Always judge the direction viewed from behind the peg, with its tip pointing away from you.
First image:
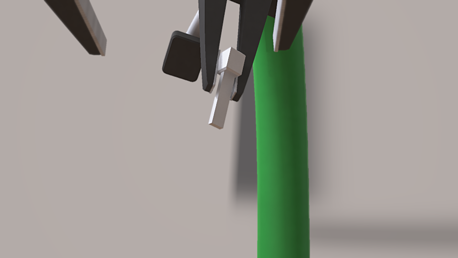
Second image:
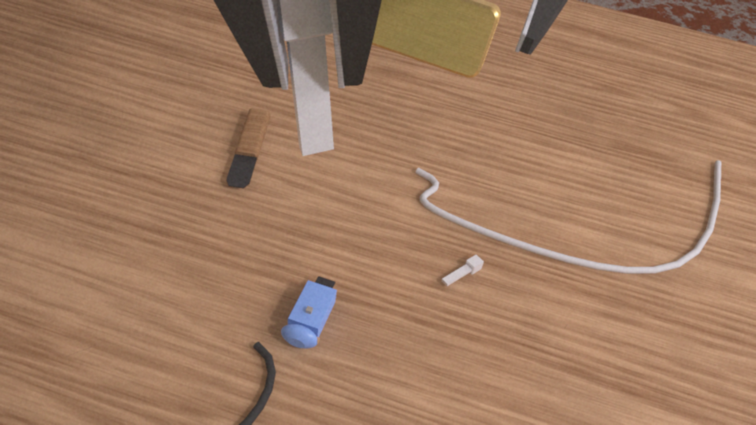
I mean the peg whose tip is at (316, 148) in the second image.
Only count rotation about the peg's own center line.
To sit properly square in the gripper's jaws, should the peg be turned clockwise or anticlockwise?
Clockwise
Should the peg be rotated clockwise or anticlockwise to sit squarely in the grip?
Clockwise
